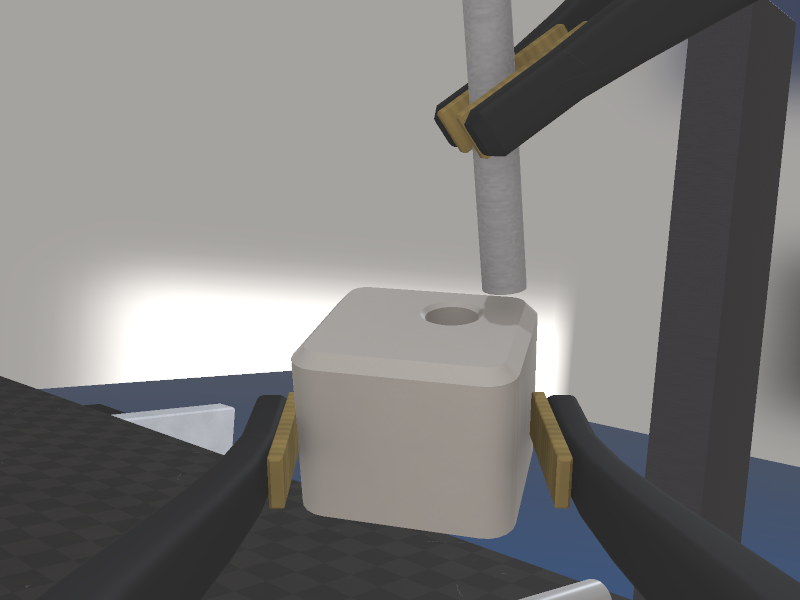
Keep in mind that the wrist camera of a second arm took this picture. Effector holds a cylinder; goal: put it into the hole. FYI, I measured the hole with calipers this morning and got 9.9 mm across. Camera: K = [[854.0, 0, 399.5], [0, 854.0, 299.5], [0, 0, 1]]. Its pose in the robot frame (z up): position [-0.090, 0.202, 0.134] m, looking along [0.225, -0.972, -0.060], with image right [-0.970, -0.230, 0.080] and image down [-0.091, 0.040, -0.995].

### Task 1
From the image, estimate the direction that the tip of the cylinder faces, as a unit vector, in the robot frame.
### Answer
[-0.11, -0.26, -0.96]
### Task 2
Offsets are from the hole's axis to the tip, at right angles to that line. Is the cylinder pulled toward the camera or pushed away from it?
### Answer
pushed
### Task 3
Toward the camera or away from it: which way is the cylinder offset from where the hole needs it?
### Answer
Away
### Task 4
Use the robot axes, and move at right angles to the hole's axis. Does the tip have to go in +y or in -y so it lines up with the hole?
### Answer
+y
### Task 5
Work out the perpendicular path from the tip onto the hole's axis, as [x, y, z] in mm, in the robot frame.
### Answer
[8.9, 4.9, -2.0]
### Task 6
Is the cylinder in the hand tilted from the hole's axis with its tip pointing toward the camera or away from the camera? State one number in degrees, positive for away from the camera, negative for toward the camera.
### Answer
-5
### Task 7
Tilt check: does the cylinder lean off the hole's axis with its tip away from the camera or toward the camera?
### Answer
toward
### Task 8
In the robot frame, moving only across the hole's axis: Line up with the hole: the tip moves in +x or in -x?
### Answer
+x
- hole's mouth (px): (451, 313)
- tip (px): (504, 288)
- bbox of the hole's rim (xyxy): [425, 303, 478, 323]
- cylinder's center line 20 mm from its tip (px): (497, 181)
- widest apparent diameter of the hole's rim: 54 px
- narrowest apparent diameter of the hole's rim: 20 px
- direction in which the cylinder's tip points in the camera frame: [0.09, 0.95, 0.29]
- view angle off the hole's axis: 67°
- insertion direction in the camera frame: [0.03, 0.93, 0.37]
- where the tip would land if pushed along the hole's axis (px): (504, 305)
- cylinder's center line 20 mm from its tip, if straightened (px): (506, 183)
